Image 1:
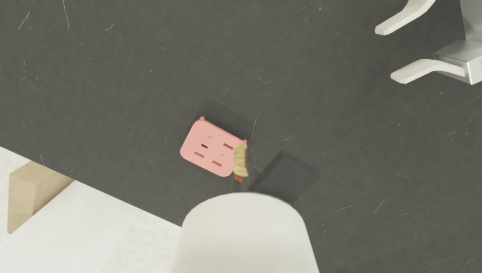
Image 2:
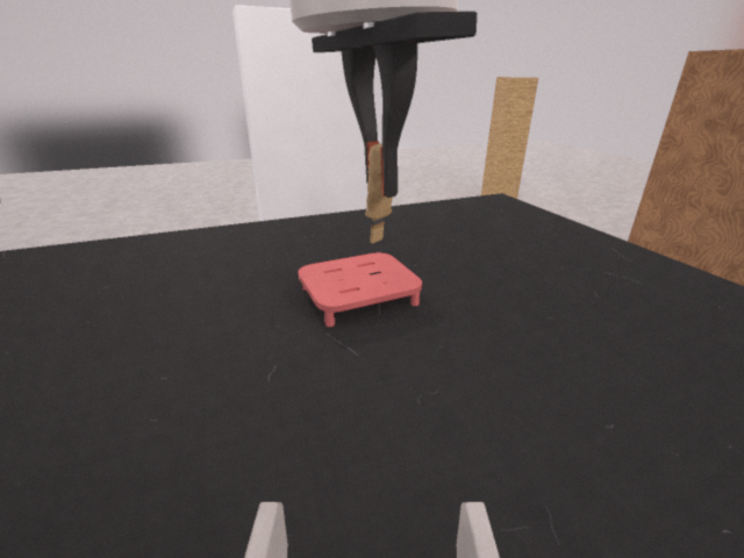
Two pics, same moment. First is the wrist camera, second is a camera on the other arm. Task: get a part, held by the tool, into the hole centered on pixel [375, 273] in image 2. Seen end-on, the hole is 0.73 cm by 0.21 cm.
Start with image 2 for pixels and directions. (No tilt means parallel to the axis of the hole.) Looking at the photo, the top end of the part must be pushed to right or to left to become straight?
left
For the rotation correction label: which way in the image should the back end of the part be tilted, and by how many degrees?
Left, 3°
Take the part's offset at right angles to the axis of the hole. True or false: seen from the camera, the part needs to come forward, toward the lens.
False
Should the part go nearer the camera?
No
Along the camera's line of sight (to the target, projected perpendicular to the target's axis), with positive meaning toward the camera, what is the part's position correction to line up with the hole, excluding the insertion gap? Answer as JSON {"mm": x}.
{"mm": -56}
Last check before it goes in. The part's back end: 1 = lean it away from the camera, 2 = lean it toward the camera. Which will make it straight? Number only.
1
